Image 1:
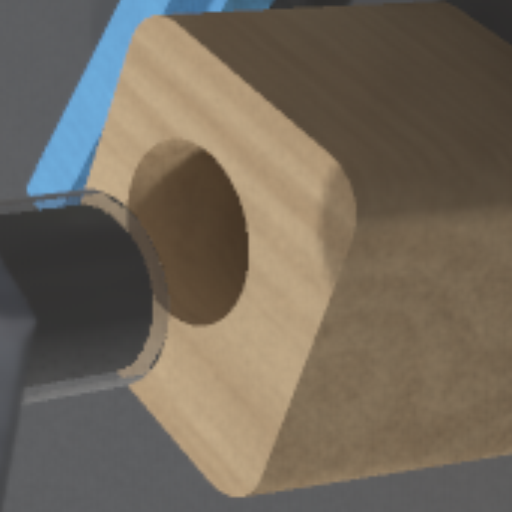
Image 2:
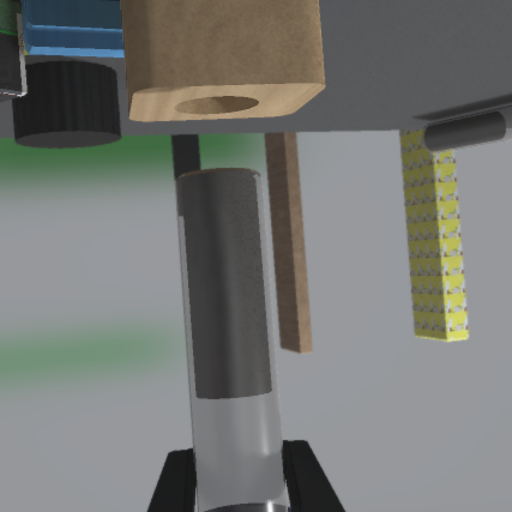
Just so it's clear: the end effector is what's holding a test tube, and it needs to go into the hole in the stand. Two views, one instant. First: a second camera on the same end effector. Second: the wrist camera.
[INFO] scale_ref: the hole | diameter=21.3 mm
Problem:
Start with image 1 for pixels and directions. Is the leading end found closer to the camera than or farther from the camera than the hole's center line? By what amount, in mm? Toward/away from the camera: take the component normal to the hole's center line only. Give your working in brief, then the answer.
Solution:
Image 1: leading end at x=107, y=285, hole at x=185, y=231
Image 2: leading end at x=218, y=175, hole at x=216, y=105
Let g be the gap along the axis, d the offset away from image 1's camera, and s the offset downward in image 1
s ≈ 4.9 mm
In image 1 it looks 8.7 mm out along the axis: 0.79 g + 0.61 d - 0.01 s = 8.7
In image 2 it looks 16.0 mm out along the axis: 0.98 g + 0.17 d - 0.1 s = 16.0
Solving: g = 18.5 mm, d = -9.6 mm
Final answer: 9.6 mm closer
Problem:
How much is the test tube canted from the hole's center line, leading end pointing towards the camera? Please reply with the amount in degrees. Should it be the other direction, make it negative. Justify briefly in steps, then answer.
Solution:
If it were straight, the test tube would be seen about 55° from end-on
It's seen about 51° from end-on
Its back end leans 55 - 51 = 4° closer to the camera, so its leading end points farther from the camera
Final answer: -4
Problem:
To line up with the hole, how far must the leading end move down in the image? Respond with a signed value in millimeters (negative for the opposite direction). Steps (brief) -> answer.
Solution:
Leading end at x=107, y=285, hole at x=185, y=231
Gap along the axis ≈ 18.5 mm
Pushed straight in, it lands at x=249, y=270
Its miss has a component of 45.1 px down in the image
Scale that way ≈ 9.15 px/mm
Offset = 45.1 / 9.15 = 4.9 mm
Final answer: -4.9
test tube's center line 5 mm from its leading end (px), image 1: x=70, y=291
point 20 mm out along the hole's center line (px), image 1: x=37, y=246
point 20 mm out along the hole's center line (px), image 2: x=222, y=185
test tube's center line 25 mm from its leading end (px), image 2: x=225, y=281
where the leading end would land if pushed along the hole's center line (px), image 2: x=212, y=96
